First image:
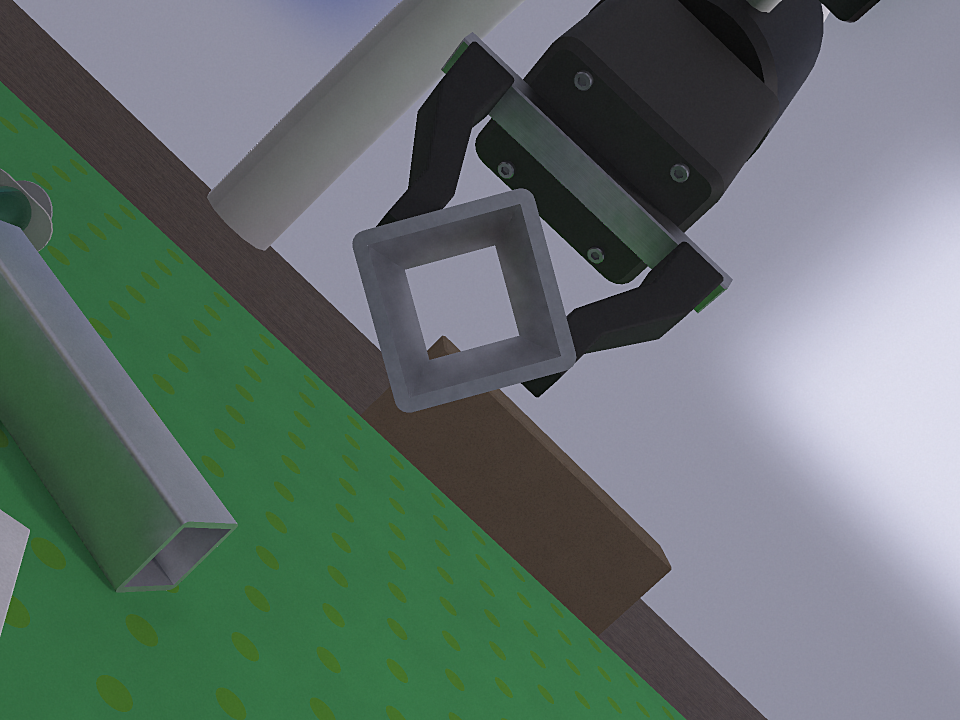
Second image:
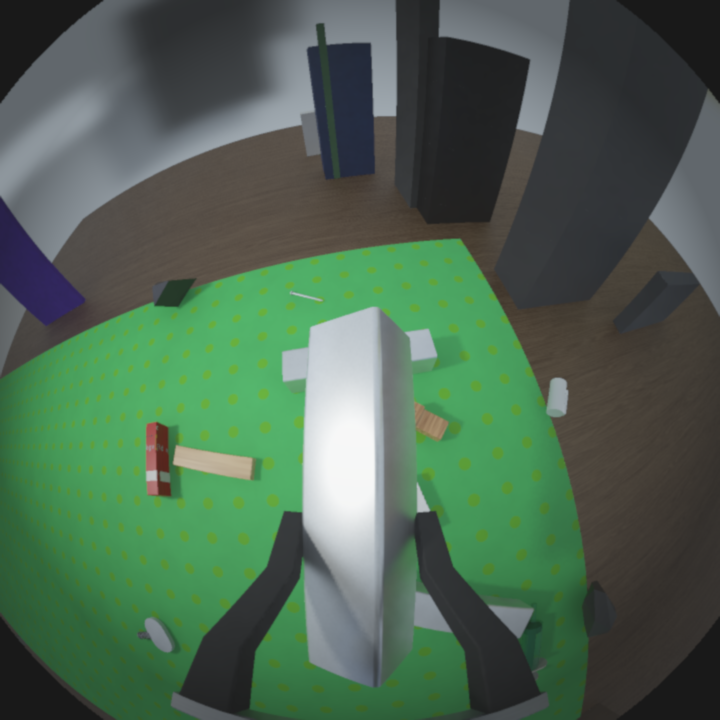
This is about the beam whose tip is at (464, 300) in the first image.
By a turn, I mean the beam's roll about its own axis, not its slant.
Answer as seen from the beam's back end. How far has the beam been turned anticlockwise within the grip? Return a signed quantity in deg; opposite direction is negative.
32
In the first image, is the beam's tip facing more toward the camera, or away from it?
toward
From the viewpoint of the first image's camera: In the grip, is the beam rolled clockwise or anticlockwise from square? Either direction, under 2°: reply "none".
clockwise
